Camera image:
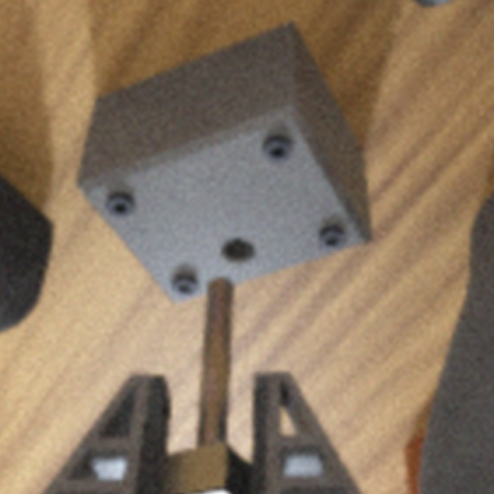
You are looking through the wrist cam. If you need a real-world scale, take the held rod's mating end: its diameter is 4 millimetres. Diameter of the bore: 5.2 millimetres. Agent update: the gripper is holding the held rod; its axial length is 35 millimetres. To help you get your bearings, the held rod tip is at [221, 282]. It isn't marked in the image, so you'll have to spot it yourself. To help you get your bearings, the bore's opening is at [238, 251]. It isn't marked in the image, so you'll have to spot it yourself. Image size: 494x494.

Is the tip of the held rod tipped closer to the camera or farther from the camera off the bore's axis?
closer
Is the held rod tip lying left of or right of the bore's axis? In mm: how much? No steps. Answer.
left, 2.4 mm
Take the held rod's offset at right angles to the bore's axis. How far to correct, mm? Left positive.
-2.4 mm
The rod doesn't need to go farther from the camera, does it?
Yes, it does.
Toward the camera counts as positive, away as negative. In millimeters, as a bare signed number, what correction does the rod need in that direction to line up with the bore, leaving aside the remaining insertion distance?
-12.8
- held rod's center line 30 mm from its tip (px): [209, 476]
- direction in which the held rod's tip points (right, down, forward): [-0.02, -0.73, 0.68]
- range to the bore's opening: 16.0 cm
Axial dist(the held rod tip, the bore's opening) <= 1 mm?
no
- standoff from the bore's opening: 18.6 mm
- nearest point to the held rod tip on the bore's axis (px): [234, 337]
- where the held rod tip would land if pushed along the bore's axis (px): [226, 195]
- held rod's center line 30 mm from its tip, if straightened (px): [209, 465]
